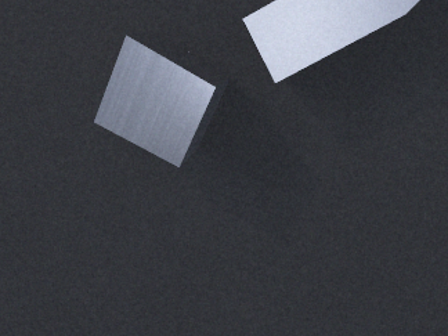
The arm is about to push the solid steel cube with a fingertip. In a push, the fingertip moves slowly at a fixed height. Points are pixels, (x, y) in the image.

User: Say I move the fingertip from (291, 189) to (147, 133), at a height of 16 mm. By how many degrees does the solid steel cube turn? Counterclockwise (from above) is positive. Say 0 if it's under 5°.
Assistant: -45
